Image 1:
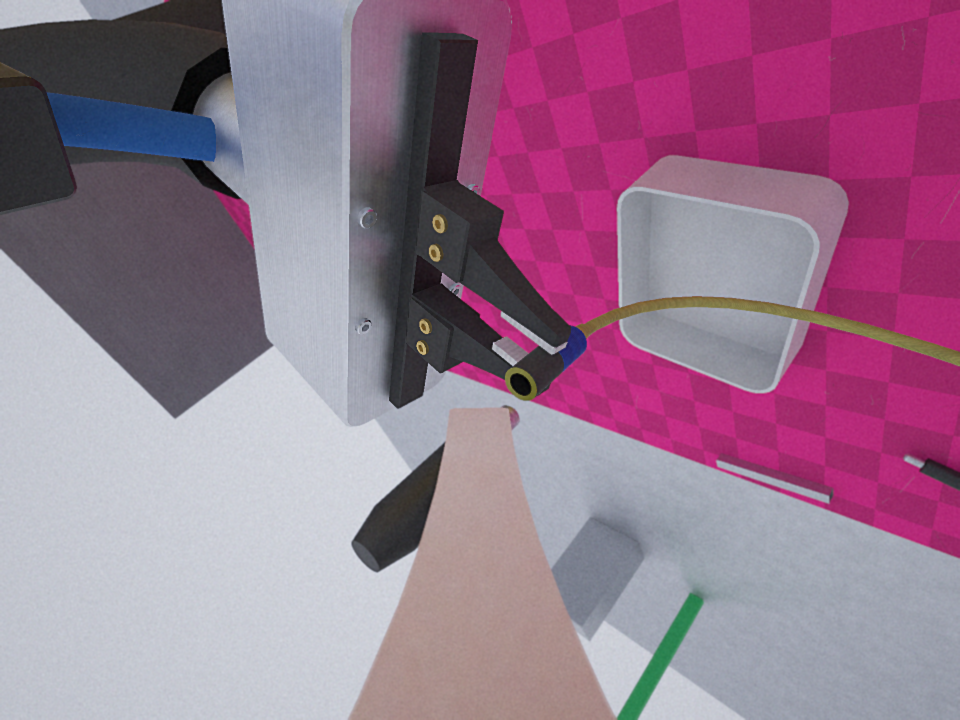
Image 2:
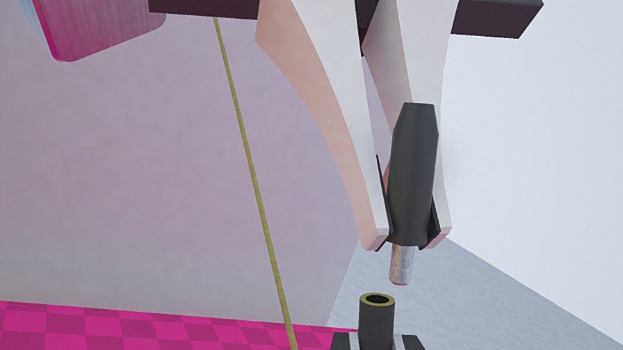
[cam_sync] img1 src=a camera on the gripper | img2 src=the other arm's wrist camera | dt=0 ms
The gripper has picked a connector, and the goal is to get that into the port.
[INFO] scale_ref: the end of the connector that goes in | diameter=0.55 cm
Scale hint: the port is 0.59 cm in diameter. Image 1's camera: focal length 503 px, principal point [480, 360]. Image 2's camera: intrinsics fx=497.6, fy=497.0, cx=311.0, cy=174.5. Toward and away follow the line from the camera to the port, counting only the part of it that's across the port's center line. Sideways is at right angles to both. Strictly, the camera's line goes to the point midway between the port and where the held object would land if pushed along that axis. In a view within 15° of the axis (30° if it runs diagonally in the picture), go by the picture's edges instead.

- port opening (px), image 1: [520, 384]
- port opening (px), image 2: [377, 299]
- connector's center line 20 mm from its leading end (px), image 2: [407, 204]
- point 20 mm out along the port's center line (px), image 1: [465, 432]
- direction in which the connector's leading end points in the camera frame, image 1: [0.61, -0.49, 0.63]
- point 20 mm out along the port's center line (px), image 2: [381, 219]
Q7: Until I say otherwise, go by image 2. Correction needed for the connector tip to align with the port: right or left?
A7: left
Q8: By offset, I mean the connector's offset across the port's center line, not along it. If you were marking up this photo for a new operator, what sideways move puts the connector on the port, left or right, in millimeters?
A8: Left, 5 mm
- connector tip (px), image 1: [511, 413]
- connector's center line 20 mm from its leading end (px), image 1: [455, 468]
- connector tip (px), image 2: [399, 283]
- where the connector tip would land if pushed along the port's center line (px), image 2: [398, 297]
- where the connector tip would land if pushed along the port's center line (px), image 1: [521, 405]
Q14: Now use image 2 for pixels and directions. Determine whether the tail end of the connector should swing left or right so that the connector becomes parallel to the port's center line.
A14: left
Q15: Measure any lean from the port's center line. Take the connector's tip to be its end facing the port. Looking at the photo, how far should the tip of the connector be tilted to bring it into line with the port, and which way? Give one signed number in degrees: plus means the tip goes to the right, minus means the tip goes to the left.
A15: 3°
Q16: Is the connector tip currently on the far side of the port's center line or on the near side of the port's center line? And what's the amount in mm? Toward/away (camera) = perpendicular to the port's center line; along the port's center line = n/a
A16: 3 mm to the far side
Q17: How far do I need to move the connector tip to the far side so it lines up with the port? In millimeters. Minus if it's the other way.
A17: -3
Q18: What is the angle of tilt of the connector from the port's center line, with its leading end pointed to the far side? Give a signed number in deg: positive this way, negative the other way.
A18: -1
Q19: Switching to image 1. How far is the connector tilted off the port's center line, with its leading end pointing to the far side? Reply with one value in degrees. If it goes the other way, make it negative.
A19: -2
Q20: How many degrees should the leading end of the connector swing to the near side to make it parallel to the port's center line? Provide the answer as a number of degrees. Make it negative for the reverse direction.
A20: -2
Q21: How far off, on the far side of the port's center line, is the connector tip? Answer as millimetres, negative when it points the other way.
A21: 5
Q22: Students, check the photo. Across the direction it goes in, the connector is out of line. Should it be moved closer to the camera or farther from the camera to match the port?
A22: Closer
